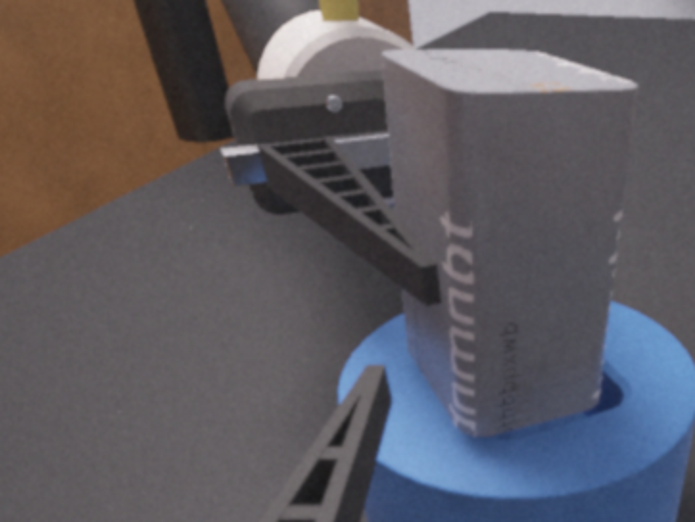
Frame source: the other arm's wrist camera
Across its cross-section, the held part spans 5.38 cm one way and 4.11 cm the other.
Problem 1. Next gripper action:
Tilt the held part's back end 3 deg to the left and 2 deg nearer to the camera, pivoting on its bottom. Shift the held part 0.0072 m to the right and 0.0084 m further from the camera. Then guide it straight in.
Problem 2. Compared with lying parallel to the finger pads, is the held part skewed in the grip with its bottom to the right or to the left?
Left
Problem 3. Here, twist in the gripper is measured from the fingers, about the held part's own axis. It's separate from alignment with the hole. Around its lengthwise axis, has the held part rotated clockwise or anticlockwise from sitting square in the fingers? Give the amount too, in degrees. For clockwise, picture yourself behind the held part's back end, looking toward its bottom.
0 deg
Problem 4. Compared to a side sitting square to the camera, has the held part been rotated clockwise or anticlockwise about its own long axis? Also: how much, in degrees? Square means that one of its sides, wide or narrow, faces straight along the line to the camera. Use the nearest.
24 deg anticlockwise
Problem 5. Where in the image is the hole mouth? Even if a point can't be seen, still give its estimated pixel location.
[523, 365]
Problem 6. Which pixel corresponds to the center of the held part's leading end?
[498, 371]
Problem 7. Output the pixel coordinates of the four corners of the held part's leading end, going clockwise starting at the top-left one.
[400, 341], [522, 318], [608, 405], [466, 443]
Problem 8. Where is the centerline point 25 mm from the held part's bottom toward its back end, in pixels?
[499, 291]
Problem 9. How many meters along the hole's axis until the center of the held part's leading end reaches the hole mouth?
0.0039 m
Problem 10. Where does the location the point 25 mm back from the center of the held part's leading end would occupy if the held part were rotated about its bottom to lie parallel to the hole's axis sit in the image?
[495, 293]
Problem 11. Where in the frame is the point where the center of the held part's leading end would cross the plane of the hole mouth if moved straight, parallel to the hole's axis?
[499, 382]
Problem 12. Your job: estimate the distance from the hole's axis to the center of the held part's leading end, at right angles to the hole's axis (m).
0.0111
